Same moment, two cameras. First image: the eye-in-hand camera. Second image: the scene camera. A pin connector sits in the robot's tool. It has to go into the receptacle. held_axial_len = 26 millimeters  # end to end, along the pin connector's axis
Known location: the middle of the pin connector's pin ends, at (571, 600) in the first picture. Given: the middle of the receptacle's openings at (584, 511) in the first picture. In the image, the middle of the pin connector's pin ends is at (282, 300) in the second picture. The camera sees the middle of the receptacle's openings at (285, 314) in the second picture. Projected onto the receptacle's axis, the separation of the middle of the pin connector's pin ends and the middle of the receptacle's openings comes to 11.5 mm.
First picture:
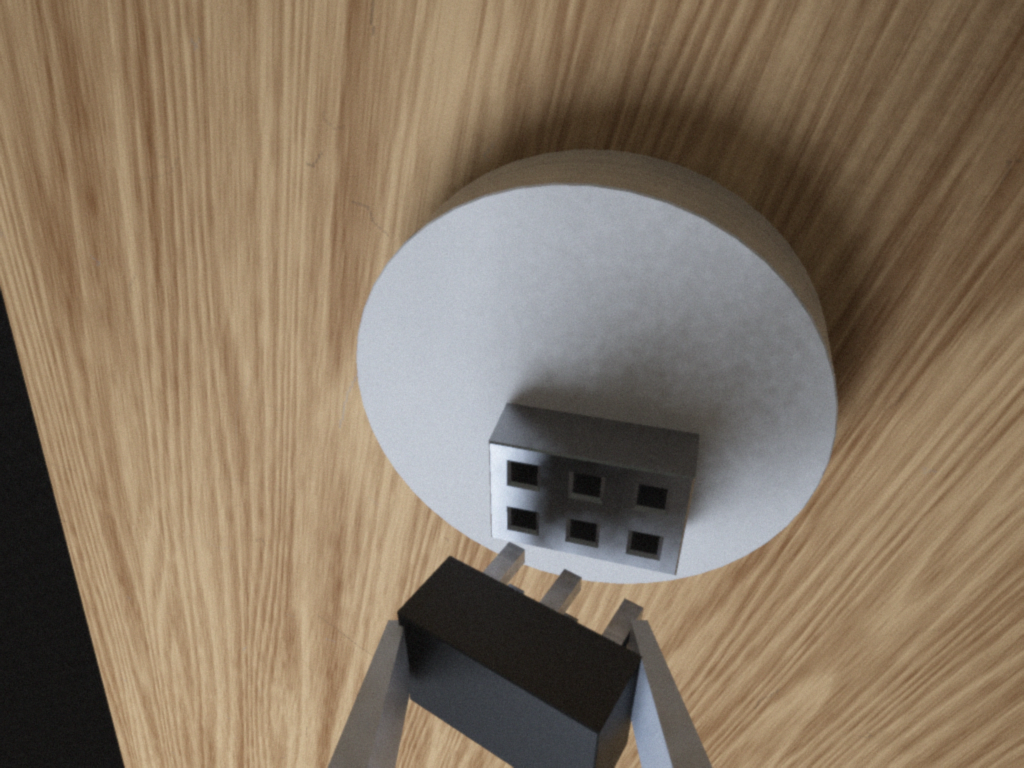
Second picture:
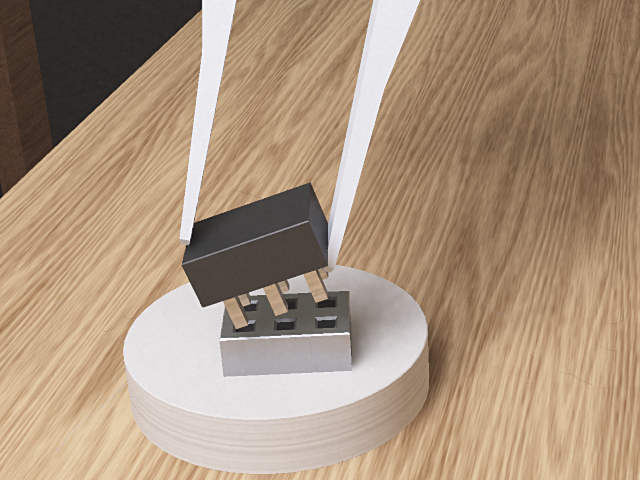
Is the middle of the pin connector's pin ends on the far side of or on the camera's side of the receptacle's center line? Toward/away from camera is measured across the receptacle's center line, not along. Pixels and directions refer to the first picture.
far side
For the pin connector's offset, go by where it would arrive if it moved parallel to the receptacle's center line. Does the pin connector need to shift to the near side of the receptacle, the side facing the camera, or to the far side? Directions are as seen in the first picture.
near
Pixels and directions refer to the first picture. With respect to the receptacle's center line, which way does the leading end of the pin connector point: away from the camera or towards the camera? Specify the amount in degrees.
towards, 2.4°
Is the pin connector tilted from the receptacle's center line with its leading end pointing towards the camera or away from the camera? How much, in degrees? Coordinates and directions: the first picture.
towards, 2.4°
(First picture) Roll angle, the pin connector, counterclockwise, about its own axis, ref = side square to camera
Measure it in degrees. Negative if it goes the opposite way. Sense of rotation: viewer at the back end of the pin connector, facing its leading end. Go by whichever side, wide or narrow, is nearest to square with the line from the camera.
+18.8
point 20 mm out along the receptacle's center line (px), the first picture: (562, 593)
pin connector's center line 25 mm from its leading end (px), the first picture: (496, 707)
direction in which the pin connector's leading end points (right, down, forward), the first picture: [0.54, -0.48, 0.69]
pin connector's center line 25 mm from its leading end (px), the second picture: (249, 226)
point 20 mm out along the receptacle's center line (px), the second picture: (280, 254)
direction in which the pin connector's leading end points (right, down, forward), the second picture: [0.36, 0.83, 0.42]
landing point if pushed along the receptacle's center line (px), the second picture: (285, 335)
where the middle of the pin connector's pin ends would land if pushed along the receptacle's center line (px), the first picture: (582, 555)
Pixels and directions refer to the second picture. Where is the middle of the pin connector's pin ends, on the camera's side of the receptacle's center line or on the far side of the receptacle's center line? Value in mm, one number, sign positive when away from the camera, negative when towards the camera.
-12.1
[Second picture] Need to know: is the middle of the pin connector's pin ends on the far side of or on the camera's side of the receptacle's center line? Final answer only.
camera's side
